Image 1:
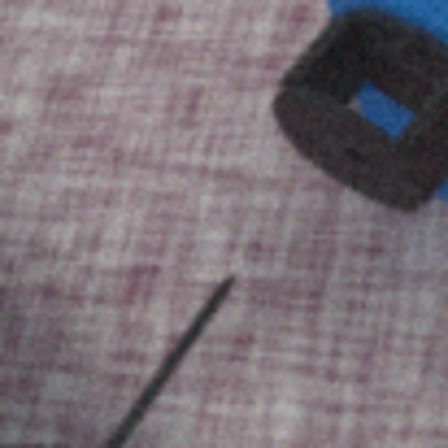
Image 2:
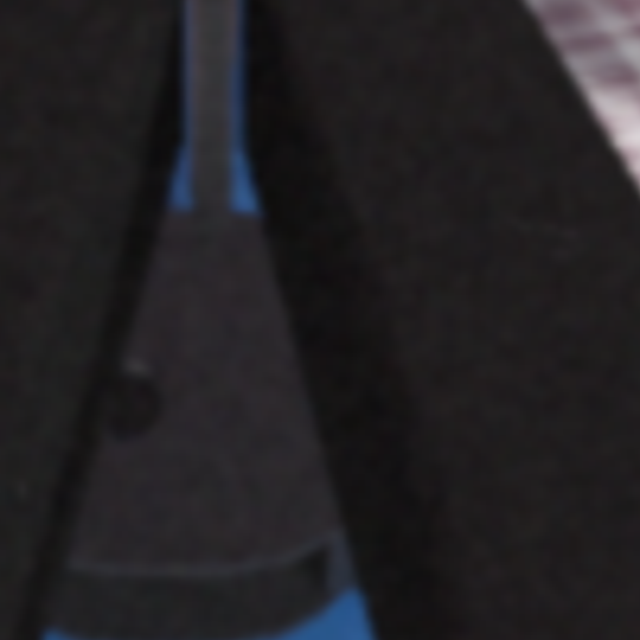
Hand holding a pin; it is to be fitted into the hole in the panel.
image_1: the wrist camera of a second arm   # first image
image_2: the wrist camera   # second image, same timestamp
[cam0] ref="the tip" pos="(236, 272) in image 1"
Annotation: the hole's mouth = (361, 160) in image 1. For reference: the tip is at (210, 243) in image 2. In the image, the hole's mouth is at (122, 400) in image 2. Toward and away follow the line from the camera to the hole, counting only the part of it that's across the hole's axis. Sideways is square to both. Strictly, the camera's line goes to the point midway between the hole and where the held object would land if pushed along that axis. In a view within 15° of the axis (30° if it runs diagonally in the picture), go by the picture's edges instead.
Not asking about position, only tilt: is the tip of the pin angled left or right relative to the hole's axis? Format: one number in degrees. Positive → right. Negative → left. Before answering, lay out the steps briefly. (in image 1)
Tip at (236, 272)
30 mm back along its center line: (126, 427)
If it were straight, that would be at (123, 424)
The difference has a component of 4.3 px right
At about 6.44 px/mm, that's 4.3 / 6.44 = 0.7 mm
Its rear end leans asin(0.7 / 30) = 1° that way, so its tip points left
So: -1

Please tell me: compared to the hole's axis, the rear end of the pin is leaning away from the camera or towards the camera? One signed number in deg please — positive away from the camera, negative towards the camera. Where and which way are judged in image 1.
1
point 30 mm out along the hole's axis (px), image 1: (251, 303)
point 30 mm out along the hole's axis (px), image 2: (115, 223)
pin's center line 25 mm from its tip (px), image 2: (212, 43)
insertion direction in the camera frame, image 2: [-0.12, 0.50, 0.86]
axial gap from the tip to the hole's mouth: 27.0 mm
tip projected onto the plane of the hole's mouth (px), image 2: (206, 399)
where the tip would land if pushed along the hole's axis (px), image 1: (334, 146)

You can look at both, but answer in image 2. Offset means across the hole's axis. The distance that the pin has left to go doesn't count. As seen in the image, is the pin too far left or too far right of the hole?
Too far right

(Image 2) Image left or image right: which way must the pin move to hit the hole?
Image left

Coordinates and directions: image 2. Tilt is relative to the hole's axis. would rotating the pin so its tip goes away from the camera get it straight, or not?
yes

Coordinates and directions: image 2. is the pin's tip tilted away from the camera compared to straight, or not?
no
